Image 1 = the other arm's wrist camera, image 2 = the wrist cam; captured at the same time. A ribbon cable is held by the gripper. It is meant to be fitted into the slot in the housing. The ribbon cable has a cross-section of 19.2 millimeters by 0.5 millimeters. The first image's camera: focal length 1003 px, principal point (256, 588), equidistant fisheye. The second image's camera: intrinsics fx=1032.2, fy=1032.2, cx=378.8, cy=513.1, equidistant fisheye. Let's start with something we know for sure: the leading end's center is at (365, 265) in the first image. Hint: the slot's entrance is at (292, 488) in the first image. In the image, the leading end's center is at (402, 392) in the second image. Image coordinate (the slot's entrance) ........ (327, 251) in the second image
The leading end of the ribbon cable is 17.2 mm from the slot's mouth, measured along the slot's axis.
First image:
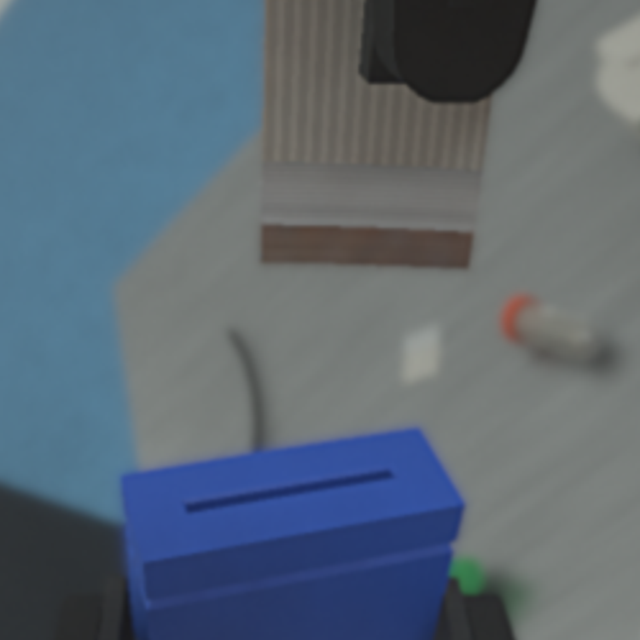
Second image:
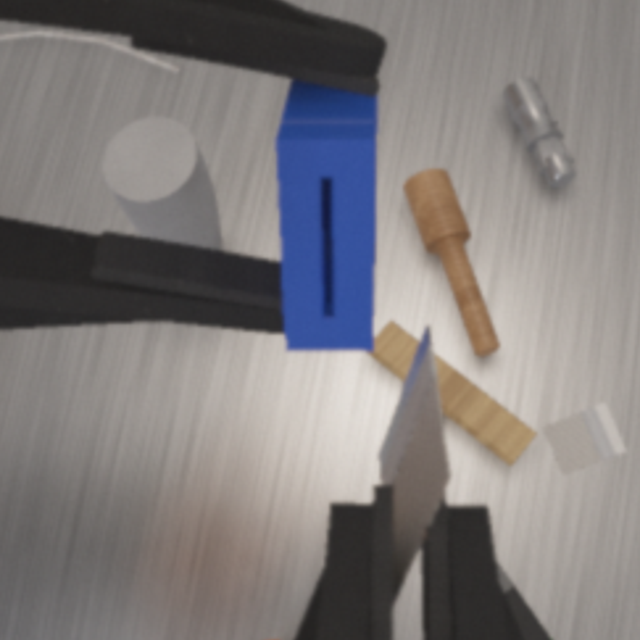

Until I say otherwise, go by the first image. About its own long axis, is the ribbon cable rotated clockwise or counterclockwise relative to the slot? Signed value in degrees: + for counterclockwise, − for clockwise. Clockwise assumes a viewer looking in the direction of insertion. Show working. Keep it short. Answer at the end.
Across its leading end, its midline runs from (262, 263) to (465, 269)
Matched to the slot, that would run from (266, 275) to (457, 257)
So it's rolled about 15° clockwise
=> -15
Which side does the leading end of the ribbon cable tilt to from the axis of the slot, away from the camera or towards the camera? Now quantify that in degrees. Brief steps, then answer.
If it were straight, the ribbon cable would be seen about 60° from end-on
It's seen about 63° from end-on
Its tail end leans 63 - 60 = 3° away from the camera, so its leading end points towards the camera
=> towards, 3 degrees
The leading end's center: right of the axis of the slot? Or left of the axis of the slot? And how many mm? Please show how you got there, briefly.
Leading end at (365, 265), slot at (292, 488)
Gap along the axis ≈ 17.2 mm
Pushed straight in, it lands at (349, 412)
Its miss has a component of 48.7 px right
Scale that way ≈ 10.38 px/mm
Offset = 48.7 / 10.38 = 4.7 mm
=> right, 4.7 mm
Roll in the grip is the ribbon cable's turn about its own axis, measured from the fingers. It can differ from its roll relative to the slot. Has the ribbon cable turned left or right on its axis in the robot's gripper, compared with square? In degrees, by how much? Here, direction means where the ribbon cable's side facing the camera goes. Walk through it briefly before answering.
Across its leading end, its midline runs from (262, 263) to (465, 269)
Square in the fingers, that would run from (266, 275) to (457, 257)
So it's rolled about 15° left
=> left, 15 degrees
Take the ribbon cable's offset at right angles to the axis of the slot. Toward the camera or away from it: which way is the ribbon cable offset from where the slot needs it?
Away
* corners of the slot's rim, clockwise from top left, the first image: (185, 501), (390, 467), (395, 475), (188, 511)
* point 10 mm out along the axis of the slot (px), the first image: (298, 402)
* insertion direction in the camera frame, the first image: [-0.03, 0.66, 0.75]
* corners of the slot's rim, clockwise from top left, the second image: (320, 179), (331, 179), (333, 318), (323, 318)
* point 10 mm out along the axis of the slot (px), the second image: (322, 293)
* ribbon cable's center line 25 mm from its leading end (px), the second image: (419, 547)
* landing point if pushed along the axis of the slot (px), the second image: (401, 312)
